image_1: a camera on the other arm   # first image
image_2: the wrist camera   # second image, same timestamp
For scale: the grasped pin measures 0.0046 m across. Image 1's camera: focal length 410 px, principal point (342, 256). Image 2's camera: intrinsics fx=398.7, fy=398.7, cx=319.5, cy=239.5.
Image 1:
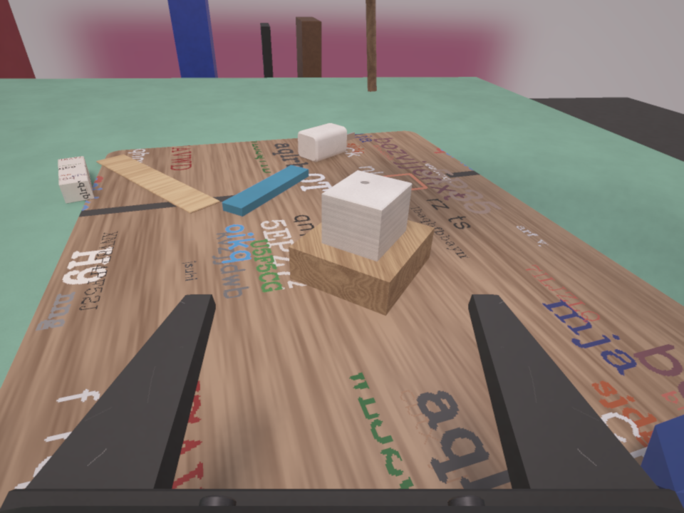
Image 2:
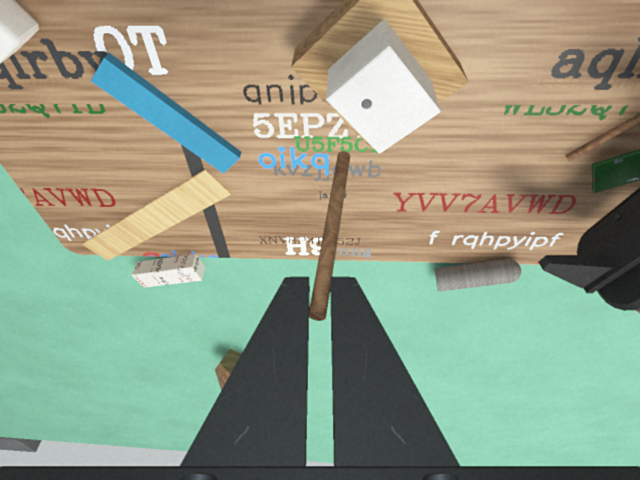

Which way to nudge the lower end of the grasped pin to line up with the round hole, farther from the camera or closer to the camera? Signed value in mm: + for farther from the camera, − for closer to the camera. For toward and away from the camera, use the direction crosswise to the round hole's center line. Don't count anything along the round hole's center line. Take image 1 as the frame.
-11
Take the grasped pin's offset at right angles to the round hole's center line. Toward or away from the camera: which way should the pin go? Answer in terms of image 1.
Toward the camera
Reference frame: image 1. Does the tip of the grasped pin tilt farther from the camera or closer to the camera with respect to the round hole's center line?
closer
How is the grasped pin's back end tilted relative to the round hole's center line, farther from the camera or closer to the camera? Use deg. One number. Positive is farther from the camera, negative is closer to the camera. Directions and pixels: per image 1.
4
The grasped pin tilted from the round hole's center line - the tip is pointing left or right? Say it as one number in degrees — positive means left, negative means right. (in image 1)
-5
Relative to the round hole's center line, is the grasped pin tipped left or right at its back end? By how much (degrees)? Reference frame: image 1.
left, 5°
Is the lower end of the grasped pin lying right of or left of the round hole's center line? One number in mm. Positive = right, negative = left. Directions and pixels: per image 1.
1
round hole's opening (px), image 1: (365, 181)
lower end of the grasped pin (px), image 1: (372, 91)
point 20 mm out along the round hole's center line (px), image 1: (367, 144)
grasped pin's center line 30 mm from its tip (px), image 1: (371, 21)
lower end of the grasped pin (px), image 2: (343, 156)
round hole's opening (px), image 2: (366, 104)
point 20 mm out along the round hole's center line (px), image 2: (368, 130)
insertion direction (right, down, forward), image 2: [0.05, -0.74, 0.67]
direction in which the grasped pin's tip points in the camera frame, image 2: [0.14, -0.77, 0.62]
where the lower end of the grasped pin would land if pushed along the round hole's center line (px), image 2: (344, 94)
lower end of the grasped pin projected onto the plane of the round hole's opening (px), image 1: (366, 174)
